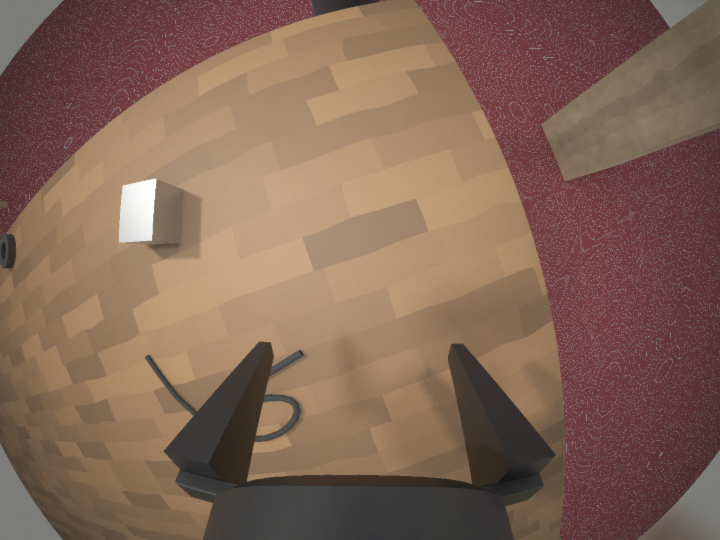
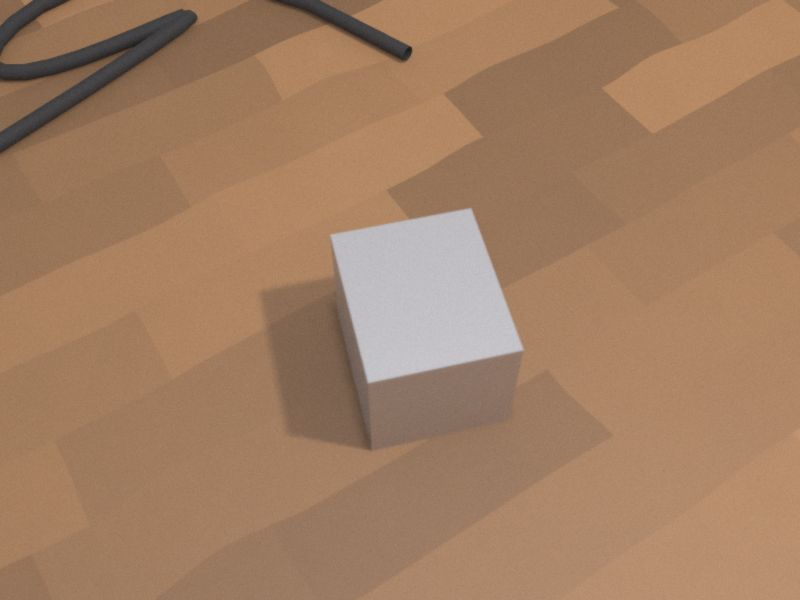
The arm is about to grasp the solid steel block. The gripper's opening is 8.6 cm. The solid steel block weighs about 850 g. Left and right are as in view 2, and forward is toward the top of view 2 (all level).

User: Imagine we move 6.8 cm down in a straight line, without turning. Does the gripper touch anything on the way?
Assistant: No.
